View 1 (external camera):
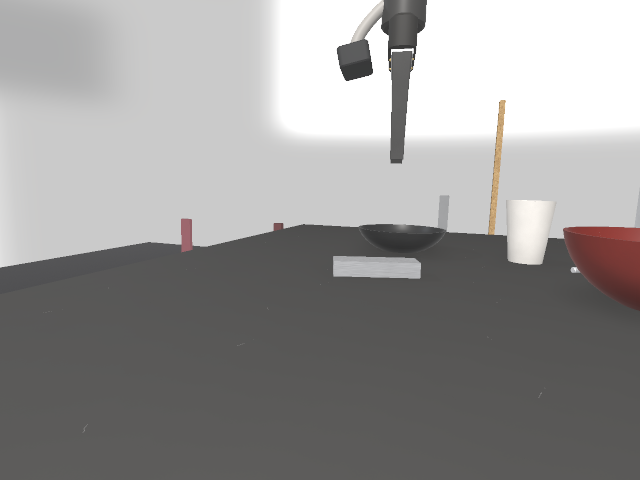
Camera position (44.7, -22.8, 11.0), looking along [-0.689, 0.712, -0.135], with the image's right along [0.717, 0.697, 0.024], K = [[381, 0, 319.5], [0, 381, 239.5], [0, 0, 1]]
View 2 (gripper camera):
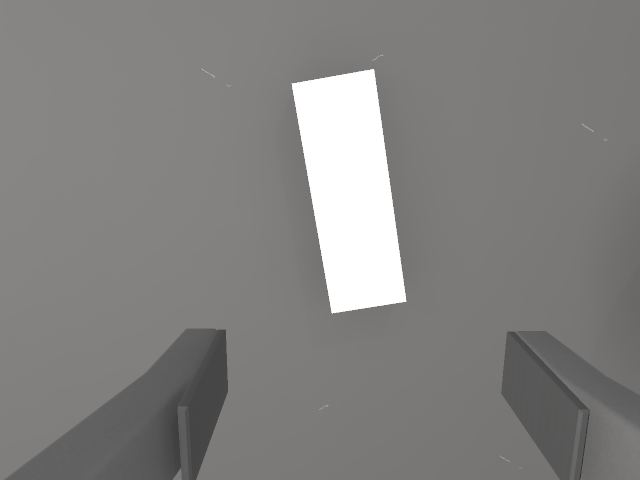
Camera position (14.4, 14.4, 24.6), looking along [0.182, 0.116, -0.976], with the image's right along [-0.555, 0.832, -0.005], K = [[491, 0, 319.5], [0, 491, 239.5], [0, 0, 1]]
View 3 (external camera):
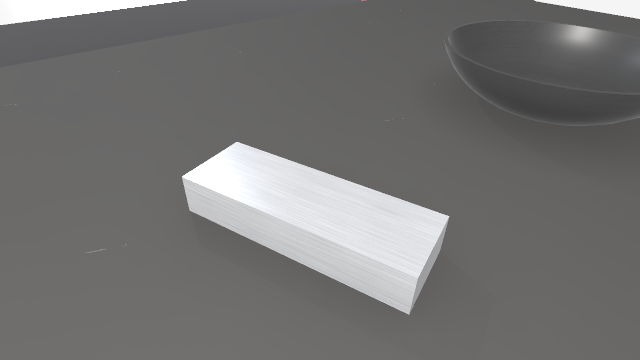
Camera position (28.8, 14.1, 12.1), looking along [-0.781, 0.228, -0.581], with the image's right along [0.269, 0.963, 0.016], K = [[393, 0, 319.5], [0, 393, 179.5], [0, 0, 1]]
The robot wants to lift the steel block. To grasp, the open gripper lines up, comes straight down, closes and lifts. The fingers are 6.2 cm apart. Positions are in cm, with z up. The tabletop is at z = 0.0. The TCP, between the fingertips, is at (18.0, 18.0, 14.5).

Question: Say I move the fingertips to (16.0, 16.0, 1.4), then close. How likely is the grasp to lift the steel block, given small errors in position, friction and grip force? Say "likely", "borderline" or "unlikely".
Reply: borderline

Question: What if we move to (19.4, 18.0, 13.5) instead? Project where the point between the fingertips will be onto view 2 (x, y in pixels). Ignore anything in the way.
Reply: (331, 384)

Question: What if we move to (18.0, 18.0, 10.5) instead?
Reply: (353, 300)
